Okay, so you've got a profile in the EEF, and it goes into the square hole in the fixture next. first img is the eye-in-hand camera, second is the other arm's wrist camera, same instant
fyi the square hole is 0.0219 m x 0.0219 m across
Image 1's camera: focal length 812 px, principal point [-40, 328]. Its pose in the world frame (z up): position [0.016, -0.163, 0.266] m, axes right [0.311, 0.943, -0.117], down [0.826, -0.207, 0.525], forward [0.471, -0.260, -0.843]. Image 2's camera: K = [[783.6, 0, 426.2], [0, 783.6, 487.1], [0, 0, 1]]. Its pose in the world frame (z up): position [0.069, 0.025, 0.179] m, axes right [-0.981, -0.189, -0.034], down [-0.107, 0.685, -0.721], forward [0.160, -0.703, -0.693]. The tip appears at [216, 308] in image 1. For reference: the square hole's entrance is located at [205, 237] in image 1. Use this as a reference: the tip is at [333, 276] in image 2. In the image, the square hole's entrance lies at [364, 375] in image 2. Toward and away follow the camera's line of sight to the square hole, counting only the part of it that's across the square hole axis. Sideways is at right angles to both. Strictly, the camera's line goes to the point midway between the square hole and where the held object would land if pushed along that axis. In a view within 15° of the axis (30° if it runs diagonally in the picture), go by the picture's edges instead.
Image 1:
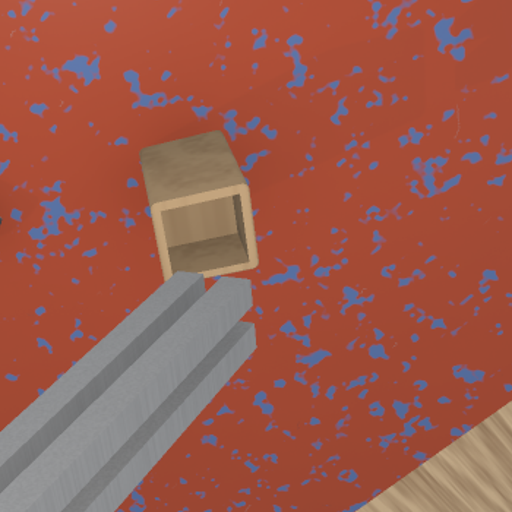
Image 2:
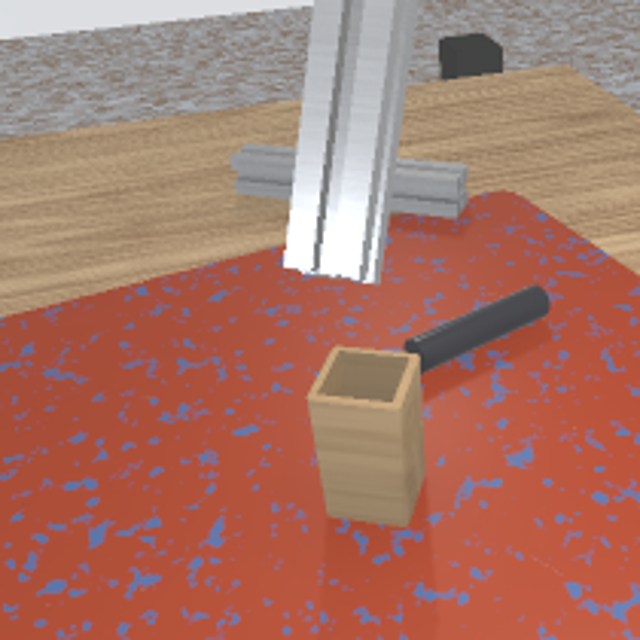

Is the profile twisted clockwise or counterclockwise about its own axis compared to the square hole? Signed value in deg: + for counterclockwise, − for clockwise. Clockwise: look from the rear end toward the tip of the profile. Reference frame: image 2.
-2
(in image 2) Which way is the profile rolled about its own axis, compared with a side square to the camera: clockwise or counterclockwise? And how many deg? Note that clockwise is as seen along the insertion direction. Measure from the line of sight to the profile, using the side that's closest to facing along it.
Clockwise, 19 degrees
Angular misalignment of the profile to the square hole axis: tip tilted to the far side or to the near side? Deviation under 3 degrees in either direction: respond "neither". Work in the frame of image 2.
Near side
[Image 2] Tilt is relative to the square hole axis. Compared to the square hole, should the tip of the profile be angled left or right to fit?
Right.
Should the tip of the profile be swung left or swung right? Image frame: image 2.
It should be swung right.
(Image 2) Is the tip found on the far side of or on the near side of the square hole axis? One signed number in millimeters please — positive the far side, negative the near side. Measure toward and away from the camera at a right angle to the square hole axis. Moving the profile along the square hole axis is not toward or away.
4.0
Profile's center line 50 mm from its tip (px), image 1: [113, 414]
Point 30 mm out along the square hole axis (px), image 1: [221, 287]
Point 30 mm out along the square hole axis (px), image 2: [354, 281]
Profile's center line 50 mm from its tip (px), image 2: [358, 74]
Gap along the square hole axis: 29.8 mm
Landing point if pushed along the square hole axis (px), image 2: [345, 369]
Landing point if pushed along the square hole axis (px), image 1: [201, 257]
